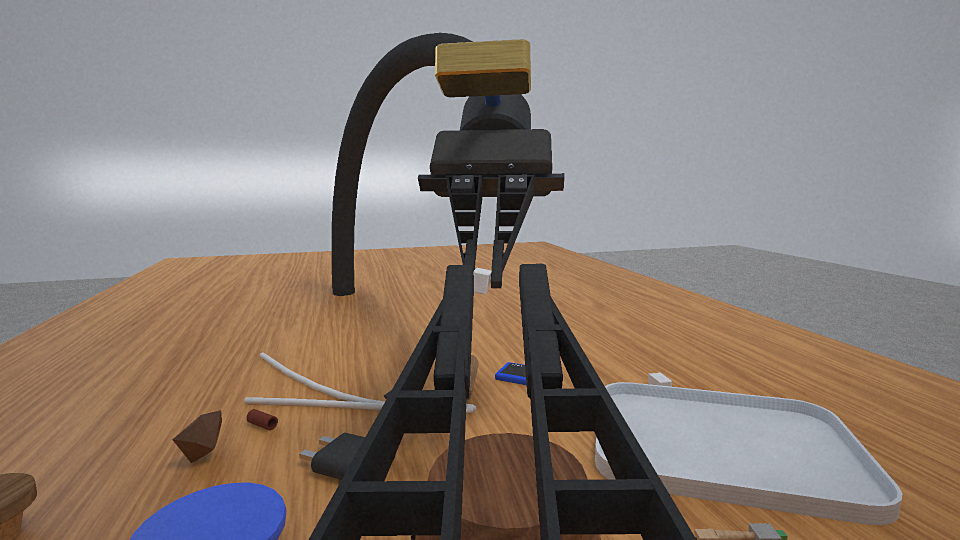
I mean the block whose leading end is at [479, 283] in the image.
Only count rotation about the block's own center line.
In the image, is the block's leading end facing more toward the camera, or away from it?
Toward
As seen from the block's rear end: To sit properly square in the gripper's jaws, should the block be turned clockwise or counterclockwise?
Clockwise
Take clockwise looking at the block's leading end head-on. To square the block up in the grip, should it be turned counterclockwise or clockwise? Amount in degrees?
Counterclockwise, 12°
